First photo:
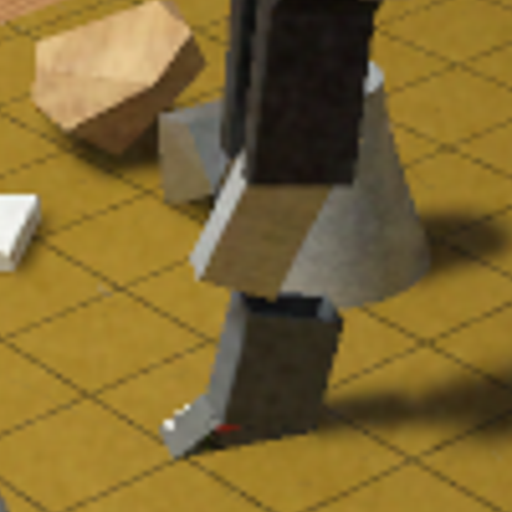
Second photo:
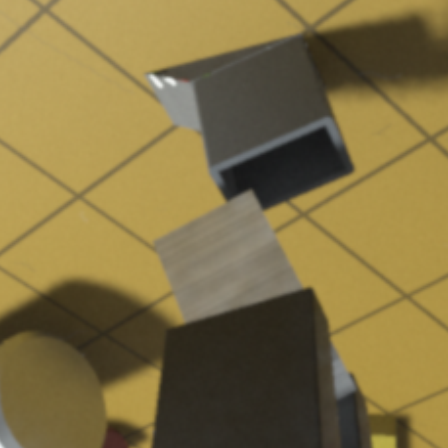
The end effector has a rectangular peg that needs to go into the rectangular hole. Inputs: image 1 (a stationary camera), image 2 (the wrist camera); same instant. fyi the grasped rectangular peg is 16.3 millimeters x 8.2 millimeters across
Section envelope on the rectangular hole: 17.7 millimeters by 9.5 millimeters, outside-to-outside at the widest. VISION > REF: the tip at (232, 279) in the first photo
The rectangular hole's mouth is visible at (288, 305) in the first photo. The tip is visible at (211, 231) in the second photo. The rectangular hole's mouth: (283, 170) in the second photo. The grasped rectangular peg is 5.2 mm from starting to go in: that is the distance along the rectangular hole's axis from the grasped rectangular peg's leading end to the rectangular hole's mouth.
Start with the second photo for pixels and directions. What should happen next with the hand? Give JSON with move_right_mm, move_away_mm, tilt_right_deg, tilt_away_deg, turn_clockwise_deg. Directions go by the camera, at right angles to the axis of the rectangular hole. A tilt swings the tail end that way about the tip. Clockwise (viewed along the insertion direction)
{"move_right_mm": 12.6, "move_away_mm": -4.2, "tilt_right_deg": -10, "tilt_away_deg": -5, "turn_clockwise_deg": -2}
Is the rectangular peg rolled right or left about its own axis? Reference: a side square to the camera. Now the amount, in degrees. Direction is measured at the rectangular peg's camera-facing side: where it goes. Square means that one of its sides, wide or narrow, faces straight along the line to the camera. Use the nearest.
left, 4 degrees
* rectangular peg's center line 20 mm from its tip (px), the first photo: (274, 194)
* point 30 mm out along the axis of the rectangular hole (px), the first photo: (324, 166)
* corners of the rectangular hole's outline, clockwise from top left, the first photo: (239, 290), (323, 297), (338, 320), (252, 312)
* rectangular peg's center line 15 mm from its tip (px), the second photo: (244, 302)
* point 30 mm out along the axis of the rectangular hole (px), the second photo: (323, 310)
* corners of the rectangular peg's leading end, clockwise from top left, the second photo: (152, 241), (251, 189), (268, 222), (173, 272)
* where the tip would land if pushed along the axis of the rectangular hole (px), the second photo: (207, 210)
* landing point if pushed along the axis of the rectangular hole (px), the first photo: (226, 302)
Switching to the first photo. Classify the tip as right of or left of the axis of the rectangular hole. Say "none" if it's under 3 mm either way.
left
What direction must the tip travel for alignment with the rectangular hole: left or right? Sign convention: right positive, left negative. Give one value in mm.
11.7
